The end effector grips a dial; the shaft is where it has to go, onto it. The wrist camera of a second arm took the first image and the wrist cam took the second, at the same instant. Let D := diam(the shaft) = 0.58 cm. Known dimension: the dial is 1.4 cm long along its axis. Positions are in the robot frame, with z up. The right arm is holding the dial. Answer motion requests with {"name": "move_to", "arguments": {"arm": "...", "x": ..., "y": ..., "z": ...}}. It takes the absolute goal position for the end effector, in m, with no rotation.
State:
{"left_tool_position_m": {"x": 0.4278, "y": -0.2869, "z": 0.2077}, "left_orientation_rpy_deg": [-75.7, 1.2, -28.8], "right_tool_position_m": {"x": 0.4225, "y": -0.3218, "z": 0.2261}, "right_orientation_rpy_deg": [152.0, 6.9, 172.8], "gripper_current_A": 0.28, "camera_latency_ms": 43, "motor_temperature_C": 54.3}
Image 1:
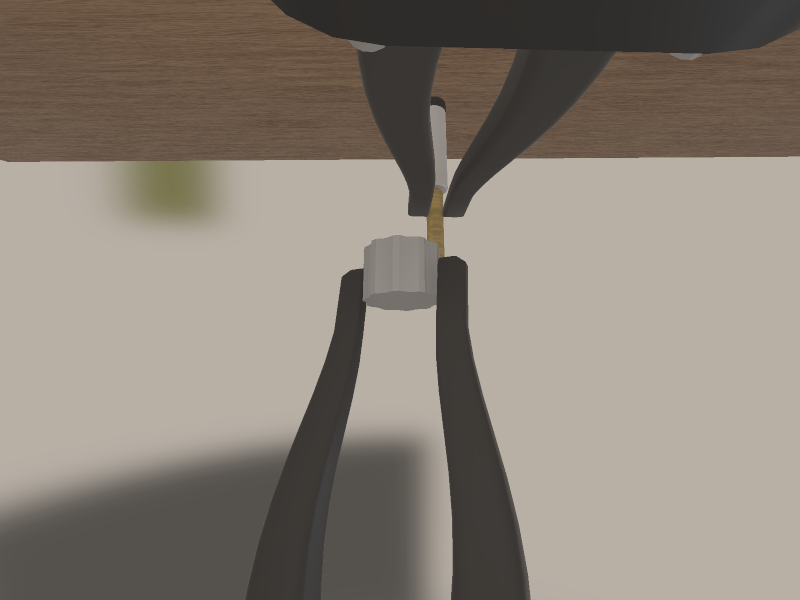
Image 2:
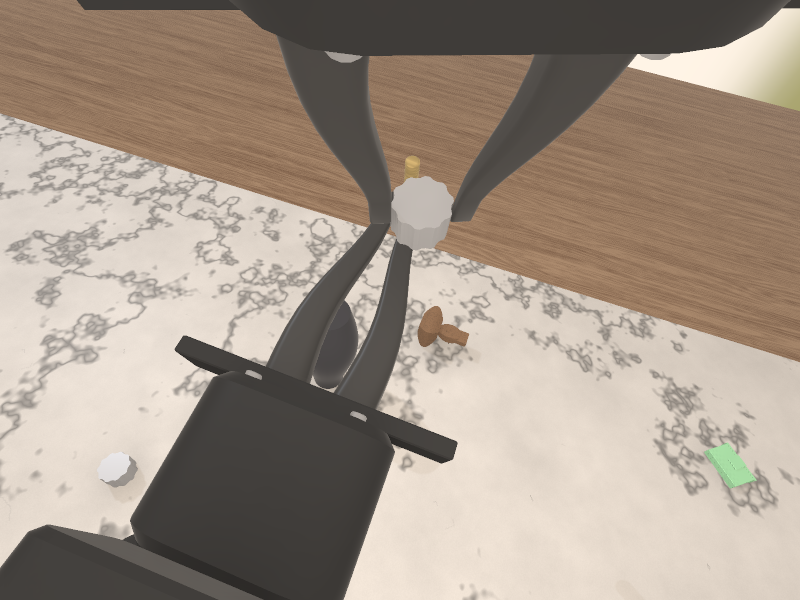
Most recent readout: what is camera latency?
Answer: 43 ms
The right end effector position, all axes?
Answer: {"x": 0.4225, "y": -0.3218, "z": 0.2261}
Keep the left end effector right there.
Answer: {"name": "move_to", "arguments": {"arm": "left", "x": 0.4278, "y": -0.2869, "z": 0.2077}}
